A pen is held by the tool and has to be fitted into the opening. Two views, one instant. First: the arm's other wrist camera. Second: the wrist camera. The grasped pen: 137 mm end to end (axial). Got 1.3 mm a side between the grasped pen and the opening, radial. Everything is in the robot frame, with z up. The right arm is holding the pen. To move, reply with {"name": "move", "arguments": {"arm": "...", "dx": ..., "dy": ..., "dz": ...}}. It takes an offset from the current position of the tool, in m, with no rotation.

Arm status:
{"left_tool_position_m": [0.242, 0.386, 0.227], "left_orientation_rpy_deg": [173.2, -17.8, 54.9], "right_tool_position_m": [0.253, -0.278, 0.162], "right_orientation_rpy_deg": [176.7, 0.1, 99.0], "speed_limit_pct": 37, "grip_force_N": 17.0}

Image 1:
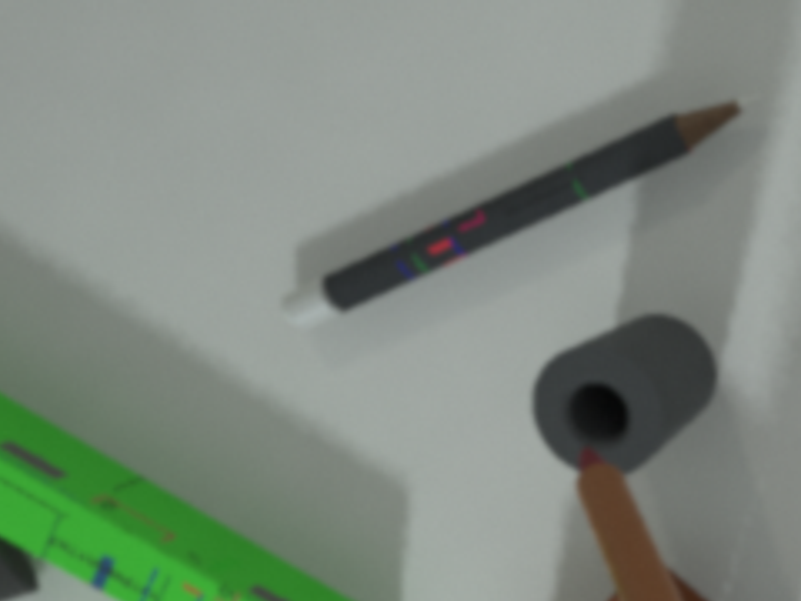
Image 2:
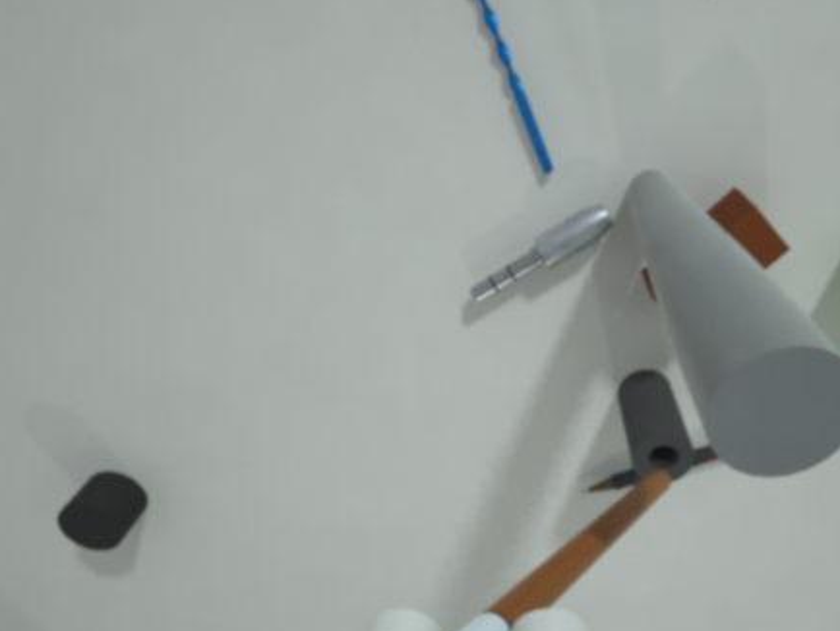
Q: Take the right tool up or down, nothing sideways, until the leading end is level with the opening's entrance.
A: {"name": "move", "arguments": {"arm": "right", "dx": 0.000, "dy": 0.000, "dz": -0.012}}
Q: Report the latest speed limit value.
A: 37%
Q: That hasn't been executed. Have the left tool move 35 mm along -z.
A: {"name": "move", "arguments": {"arm": "left", "dx": 0.000, "dy": 0.000, "dz": -0.035}}
